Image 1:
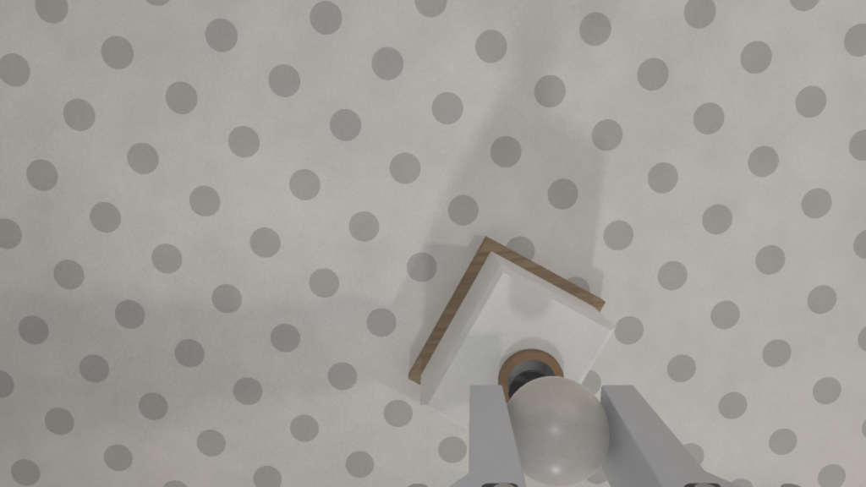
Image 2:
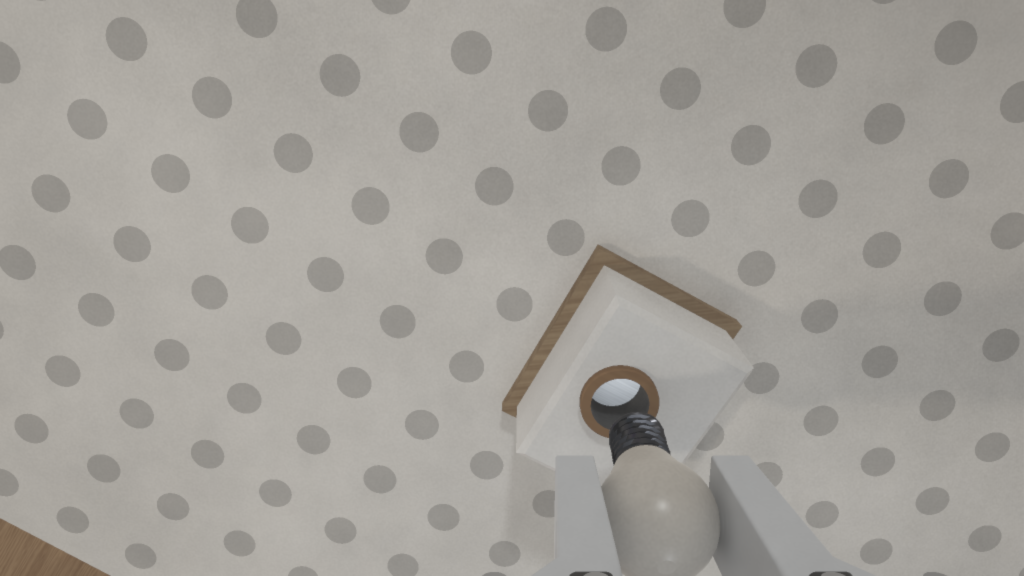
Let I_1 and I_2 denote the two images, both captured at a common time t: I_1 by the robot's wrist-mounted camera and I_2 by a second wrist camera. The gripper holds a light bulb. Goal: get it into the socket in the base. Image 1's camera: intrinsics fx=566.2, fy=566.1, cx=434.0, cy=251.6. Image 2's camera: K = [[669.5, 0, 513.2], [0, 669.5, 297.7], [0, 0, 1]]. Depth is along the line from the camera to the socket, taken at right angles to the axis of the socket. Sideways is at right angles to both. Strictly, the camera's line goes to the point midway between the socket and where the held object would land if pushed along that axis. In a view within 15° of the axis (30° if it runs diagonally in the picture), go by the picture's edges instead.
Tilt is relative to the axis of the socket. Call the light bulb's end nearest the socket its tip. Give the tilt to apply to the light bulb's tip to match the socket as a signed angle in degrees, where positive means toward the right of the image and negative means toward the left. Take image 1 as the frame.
+3°
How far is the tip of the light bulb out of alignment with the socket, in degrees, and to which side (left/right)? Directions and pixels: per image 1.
3 degrees, left
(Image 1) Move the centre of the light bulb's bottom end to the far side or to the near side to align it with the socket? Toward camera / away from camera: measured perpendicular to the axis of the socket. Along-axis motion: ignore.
Far side
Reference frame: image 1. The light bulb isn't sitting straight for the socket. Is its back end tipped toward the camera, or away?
Toward
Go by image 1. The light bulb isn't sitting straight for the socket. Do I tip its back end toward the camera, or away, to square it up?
Away
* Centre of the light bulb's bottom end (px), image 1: (530, 392)
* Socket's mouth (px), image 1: (531, 382)
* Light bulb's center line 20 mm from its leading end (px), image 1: (545, 415)
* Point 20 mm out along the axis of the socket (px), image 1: (544, 410)
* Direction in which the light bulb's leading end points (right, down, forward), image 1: [-0.03, -0.06, 1.00]
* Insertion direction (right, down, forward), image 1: [-0.01, -0.16, 0.99]
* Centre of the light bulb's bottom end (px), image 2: (635, 433)
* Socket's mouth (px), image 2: (620, 405)
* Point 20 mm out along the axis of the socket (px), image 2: (631, 446)
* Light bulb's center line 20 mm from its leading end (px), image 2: (648, 487)
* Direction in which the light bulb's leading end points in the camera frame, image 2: [0.03, -0.42, 0.91]
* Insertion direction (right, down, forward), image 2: [0.01, -0.33, 0.94]
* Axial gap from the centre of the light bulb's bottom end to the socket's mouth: 11.4 mm
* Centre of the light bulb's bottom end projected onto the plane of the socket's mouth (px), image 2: (628, 411)
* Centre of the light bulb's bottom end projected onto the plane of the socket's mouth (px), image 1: (524, 377)
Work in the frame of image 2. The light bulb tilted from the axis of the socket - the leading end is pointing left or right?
Right
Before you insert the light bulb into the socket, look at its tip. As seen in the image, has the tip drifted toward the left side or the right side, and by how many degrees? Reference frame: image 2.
The right side, 2 degrees
